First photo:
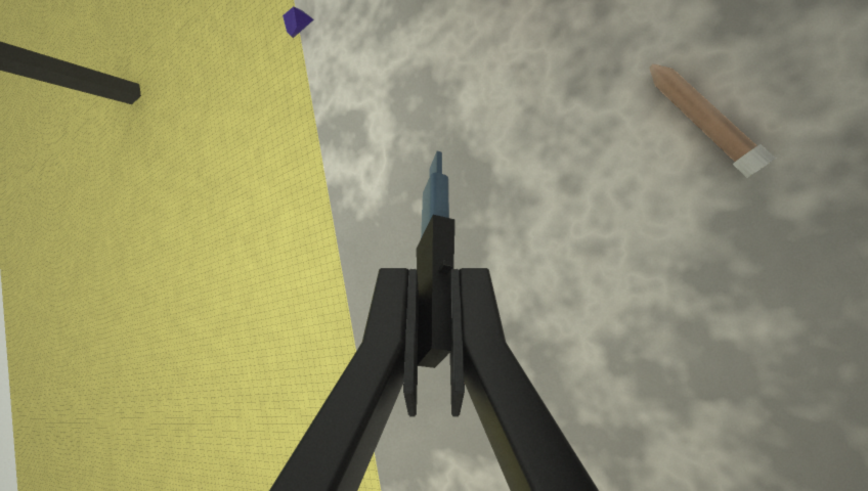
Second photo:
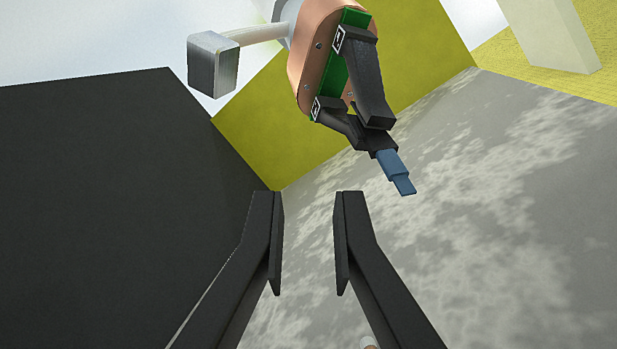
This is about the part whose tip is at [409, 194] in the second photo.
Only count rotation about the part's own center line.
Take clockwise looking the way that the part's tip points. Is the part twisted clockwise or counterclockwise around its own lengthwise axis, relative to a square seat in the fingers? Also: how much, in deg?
18° clockwise
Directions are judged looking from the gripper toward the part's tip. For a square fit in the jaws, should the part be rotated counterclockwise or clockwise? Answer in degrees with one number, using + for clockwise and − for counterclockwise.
-18
